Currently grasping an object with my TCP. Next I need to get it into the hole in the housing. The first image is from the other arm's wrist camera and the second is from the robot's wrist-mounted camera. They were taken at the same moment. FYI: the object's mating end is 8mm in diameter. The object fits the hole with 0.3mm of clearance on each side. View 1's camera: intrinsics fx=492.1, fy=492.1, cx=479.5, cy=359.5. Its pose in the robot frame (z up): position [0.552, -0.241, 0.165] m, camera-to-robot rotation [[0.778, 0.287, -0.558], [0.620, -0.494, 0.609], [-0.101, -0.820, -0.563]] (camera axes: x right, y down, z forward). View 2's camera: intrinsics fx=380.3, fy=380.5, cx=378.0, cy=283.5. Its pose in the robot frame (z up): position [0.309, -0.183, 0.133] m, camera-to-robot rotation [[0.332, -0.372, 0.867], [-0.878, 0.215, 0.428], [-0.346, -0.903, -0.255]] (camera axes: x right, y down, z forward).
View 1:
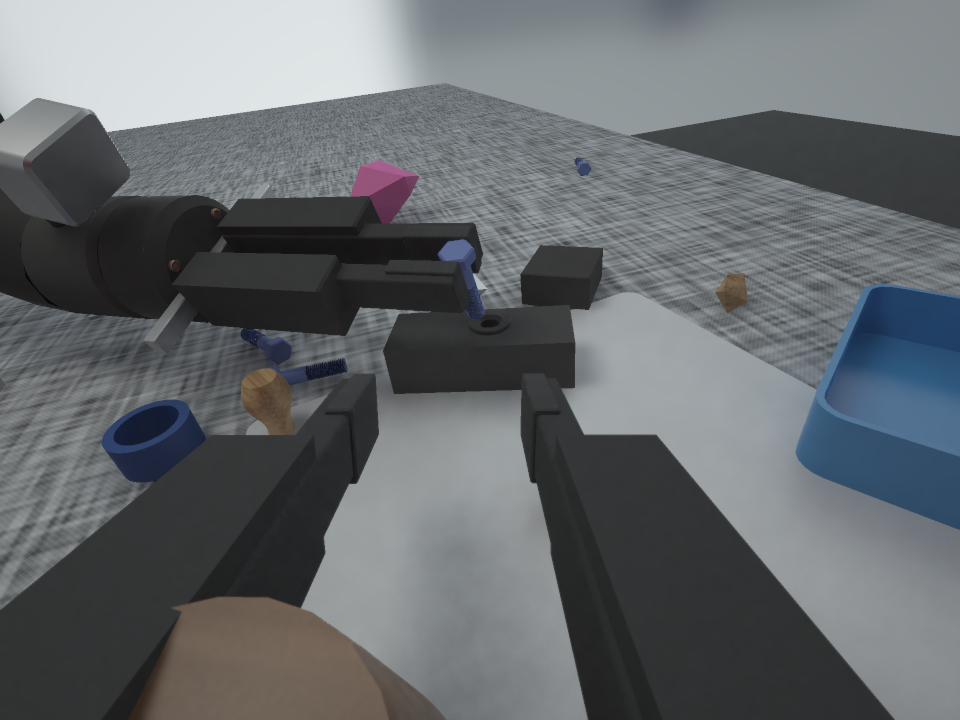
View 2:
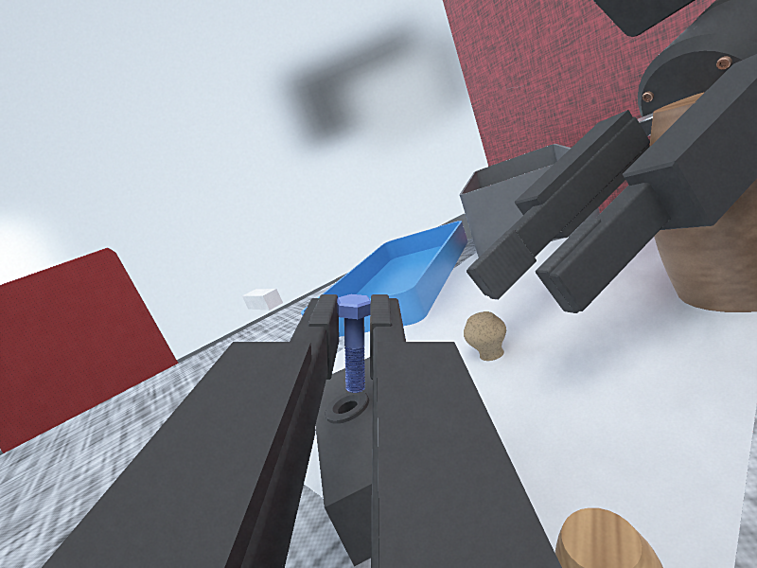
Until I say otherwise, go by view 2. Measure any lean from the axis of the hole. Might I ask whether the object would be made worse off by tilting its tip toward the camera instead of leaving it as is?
No

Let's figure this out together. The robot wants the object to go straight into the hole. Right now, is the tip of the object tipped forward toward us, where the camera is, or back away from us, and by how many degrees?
Back away from us, 6.3 degrees.

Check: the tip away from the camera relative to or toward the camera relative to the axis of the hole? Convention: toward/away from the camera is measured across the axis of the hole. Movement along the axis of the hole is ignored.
toward

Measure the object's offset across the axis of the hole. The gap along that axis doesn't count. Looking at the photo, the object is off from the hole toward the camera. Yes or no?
Yes

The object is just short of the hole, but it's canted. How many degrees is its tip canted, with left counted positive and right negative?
+19.4°

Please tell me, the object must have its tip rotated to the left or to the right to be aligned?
To the right.
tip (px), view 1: (476, 313)
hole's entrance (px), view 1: (489, 320)
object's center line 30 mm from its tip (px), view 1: (459, 264)
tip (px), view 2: (355, 387)
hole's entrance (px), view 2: (346, 404)
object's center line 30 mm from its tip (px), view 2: (354, 318)
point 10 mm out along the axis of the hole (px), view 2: (337, 384)
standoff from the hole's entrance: 0.008 m
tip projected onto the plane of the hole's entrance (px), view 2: (362, 403)
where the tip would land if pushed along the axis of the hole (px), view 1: (477, 328)

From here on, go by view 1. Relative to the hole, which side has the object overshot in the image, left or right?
Left
